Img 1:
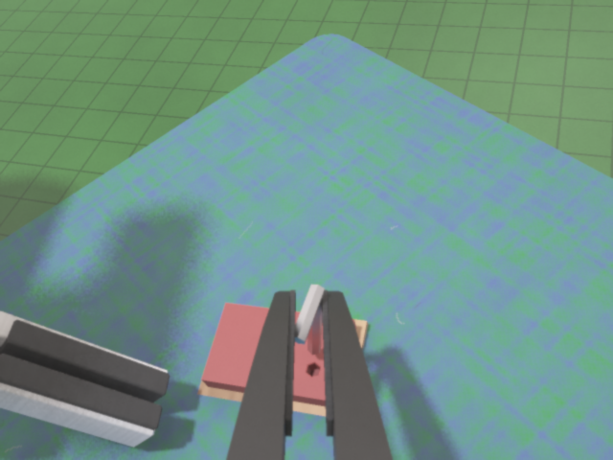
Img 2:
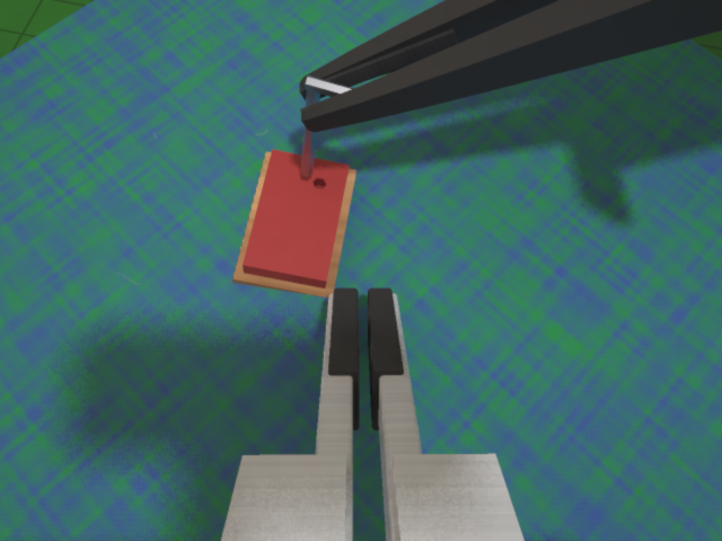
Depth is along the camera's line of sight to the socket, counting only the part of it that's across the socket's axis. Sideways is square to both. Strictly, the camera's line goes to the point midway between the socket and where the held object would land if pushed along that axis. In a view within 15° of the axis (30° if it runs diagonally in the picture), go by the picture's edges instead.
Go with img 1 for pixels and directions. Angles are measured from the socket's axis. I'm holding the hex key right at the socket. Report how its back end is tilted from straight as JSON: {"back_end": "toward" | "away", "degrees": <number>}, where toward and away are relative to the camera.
{"back_end": "toward", "degrees": 5}

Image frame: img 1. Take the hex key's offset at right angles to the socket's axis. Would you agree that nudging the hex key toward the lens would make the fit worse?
No

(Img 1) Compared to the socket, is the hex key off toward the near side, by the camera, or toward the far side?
Toward the far side, 3 mm.

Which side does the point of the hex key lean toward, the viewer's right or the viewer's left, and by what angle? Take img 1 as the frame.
The viewer's left, 9°

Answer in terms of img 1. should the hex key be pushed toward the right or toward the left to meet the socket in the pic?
toward the left

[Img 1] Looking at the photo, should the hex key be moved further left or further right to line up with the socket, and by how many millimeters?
Further left, 3 mm

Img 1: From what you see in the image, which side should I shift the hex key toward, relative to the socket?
The left
